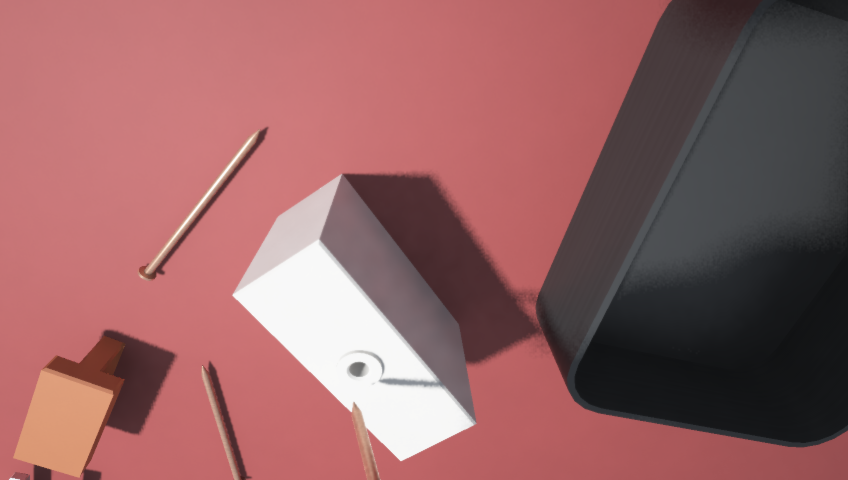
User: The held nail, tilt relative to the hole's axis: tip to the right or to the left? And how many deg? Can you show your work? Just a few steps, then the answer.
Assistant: Tip at [353, 401]
20 mm back along its center line: [368, 460]
If it were straight, that would be at [346, 461]
The difference has a component of 21.9 px to the right
At about 4.0 px/mm, that's 21.9 / 4.0 = 5.5 mm
Its back end leans asin(5.5 / 20) = 16° that way, so its tip points to the left
So: Left, 16°

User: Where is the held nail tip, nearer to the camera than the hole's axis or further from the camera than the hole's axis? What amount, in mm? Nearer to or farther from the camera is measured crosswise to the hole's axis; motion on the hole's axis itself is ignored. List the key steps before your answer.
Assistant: Tip at [353, 401], hole at [359, 371]
Gap along the axis ≈ 7.7 mm
Pushed straight in, it lands at [355, 382]
Its miss has a component of 11.9 px further from the camera
Scale that way ≈ 2.57 px/mm
Offset = 11.9 / 2.57 = 4.6 mm
So: Further, 4.6 mm

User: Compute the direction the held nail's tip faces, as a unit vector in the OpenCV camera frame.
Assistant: [-0.31, -0.45, 0.84]

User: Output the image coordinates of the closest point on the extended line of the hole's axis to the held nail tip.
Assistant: [356, 389]
